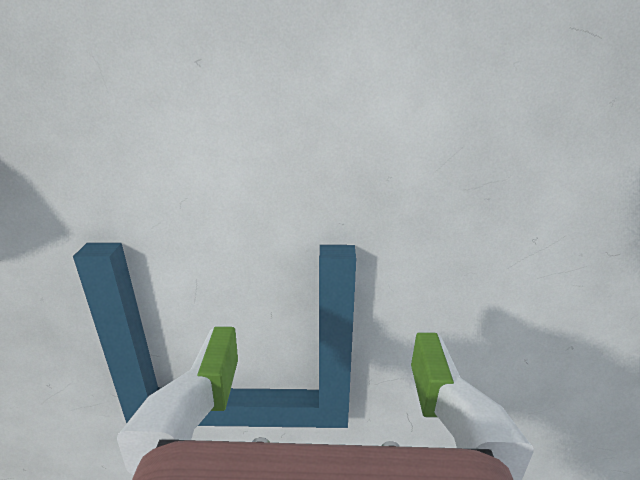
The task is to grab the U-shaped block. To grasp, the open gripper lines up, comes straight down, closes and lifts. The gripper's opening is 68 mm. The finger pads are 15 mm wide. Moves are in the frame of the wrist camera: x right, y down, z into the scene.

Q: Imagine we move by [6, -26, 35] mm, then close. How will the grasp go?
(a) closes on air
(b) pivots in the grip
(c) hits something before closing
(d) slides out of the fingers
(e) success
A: e
